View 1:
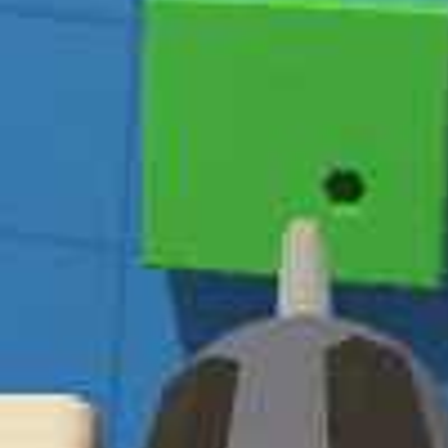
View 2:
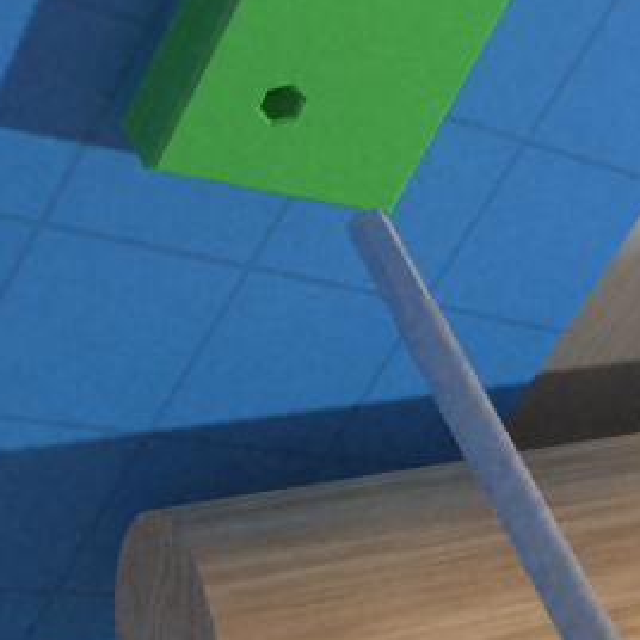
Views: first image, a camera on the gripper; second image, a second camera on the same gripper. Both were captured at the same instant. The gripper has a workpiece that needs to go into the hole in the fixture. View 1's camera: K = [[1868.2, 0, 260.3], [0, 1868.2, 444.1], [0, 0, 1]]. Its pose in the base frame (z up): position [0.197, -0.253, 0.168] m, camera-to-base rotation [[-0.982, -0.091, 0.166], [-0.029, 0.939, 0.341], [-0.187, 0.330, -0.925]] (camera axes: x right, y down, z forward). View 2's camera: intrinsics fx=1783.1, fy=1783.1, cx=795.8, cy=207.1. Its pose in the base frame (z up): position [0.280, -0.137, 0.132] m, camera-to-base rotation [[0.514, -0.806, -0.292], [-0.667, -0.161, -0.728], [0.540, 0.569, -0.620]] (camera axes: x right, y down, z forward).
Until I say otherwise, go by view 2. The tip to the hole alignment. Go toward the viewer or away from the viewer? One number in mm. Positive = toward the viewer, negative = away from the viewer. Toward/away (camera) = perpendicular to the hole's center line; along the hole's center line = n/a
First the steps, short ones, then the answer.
View 2: tip at (365, 220), hole at (281, 105)
View 1: tip at (304, 238), hole at (344, 191)
Let g be the gap along the axis, d the offset away from view 2's camera, and s the offset to the right in view 2
s ≈ 0.4 mm
In view 2 it looks 11.2 mm out along the axis: 0.63 g + 0.78 d = 11.2
In view 1 it looks 4.8 mm out along the axis: 0.25 g - 0.97 d - 0.08 s = 4.8
Solving: g = 18.2 mm, d = -0.3 mm
Answer: -0.3

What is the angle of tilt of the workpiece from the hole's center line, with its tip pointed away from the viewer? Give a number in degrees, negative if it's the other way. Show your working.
Tip at (365, 220)
30 mm back along its center line: (525, 517)
If it were straight, that would be at (533, 468)
The difference has a component of 41.3 px away from the viewer
At about 8.46 px/mm, that's 41.3 / 8.46 = 4.9 mm
Its tail end leans asin(4.9 / 30) = 9° that way, so its tip points toward the viewer
Answer: -9

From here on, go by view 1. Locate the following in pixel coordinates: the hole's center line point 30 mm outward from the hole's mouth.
(284, 275)

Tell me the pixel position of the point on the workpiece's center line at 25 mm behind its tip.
(304, 297)

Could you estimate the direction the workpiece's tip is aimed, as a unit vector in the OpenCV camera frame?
[0.02, -0.26, 0.96]

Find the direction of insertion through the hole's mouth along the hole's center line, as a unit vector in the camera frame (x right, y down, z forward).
[0.19, -0.33, 0.93]

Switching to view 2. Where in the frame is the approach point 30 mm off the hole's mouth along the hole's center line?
(423, 316)

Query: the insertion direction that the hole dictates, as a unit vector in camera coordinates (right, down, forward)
[-0.54, -0.57, 0.62]

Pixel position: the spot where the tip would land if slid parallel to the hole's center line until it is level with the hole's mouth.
(283, 100)

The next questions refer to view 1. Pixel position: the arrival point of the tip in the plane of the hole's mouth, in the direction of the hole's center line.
(338, 191)
